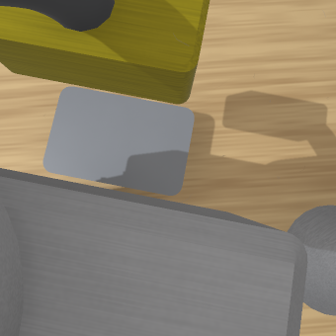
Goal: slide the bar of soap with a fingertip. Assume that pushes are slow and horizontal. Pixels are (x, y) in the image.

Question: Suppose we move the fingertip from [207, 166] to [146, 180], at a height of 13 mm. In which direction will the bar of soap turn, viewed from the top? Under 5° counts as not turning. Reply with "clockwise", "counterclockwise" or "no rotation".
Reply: clockwise

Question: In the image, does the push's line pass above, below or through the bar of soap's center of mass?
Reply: Below it

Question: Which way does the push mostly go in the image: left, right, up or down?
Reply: left
